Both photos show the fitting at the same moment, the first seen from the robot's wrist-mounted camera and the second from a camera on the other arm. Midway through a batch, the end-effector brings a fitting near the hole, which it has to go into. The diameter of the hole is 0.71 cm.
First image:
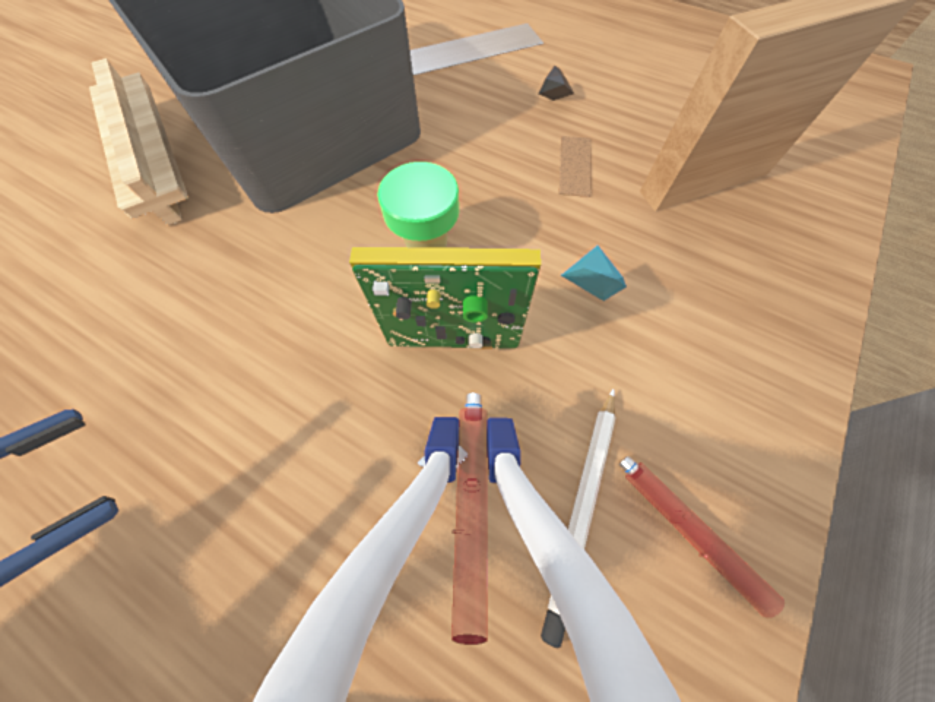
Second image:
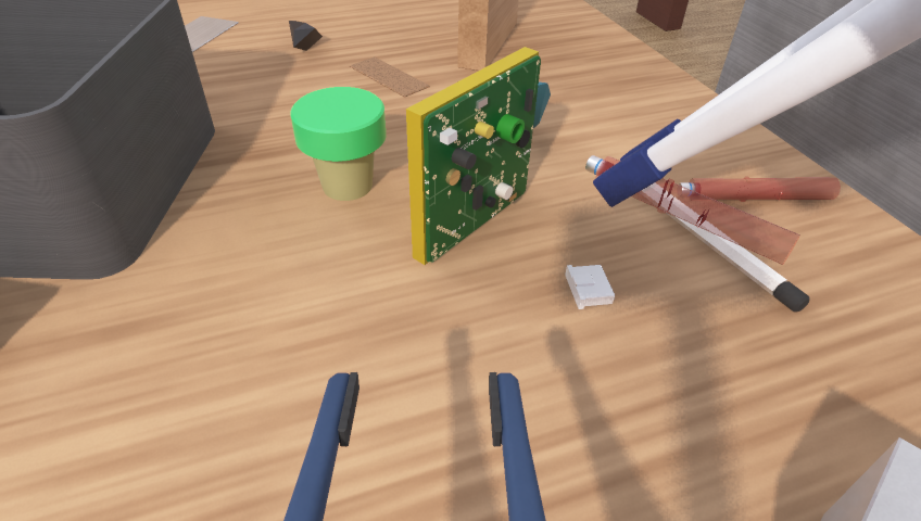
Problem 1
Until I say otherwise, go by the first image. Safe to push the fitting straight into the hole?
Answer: Yes. It's lined up and straight, so push it straight in.
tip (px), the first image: (473, 395)
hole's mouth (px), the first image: (475, 316)
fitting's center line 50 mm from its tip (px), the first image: (471, 546)
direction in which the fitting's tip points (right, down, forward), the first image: [0.02, -0.91, 0.41]
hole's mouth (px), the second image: (517, 131)
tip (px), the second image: (589, 162)
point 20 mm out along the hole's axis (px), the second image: (559, 149)
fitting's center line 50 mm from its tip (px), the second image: (718, 218)
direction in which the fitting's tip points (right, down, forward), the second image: [-0.76, -0.45, 0.47]
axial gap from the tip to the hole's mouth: 34 mm
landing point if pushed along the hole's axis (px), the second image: (517, 131)
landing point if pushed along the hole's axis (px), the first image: (475, 316)
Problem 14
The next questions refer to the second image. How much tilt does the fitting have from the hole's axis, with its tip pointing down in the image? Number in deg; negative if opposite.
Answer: 0
